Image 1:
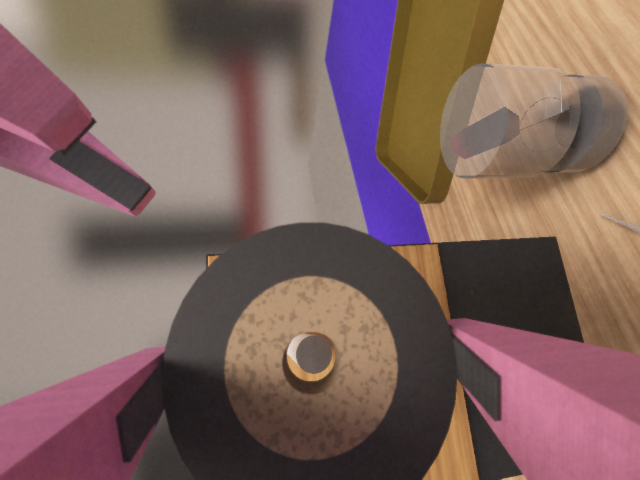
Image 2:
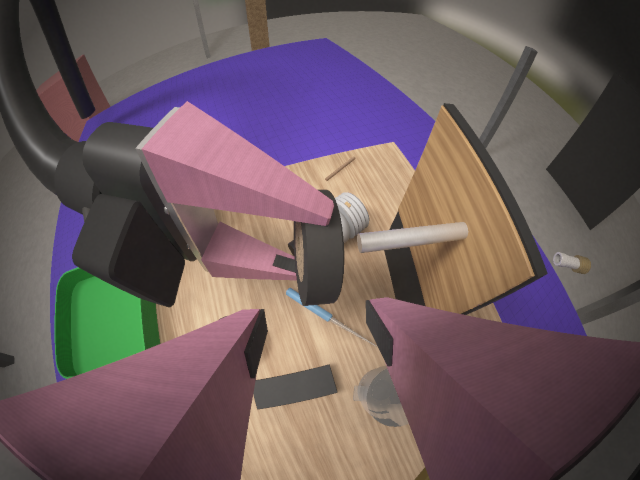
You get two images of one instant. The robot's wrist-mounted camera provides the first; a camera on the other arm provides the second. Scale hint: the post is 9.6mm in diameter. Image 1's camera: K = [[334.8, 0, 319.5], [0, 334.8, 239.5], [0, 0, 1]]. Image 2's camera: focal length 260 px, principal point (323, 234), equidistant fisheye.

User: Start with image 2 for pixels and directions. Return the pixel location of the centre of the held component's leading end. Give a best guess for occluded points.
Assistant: (328, 246)
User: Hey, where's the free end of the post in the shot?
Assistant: (359, 243)
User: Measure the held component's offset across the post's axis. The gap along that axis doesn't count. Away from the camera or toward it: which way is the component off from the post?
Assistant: toward
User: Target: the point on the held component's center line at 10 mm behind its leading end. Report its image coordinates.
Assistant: (307, 247)
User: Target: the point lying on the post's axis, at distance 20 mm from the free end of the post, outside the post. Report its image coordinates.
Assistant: (318, 248)
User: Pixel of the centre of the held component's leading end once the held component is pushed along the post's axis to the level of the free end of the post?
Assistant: (360, 242)
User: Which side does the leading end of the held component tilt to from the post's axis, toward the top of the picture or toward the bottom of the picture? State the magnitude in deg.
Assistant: 3° down
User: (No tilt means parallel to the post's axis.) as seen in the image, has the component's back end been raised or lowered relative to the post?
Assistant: it's been raised.
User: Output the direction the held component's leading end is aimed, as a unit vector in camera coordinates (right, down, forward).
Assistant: [0.98, -0.04, 0.20]
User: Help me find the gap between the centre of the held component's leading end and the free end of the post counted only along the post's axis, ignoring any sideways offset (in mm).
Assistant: 15
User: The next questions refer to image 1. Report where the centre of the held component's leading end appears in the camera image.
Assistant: (311, 355)
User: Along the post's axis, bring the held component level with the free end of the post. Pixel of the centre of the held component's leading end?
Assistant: (302, 350)
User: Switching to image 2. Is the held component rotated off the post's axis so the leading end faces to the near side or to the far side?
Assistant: far side
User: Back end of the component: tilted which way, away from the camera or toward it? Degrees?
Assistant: Toward the camera, 7°
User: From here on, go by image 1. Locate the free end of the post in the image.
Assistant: (314, 354)
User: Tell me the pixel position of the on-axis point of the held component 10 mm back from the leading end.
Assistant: (311, 360)
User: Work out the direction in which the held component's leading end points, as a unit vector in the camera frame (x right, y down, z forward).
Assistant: [-0.03, 0.24, 0.97]
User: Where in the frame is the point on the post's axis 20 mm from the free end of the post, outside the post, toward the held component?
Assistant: (328, 361)
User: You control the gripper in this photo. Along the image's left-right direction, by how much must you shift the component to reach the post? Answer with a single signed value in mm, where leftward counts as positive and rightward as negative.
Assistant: -3 mm
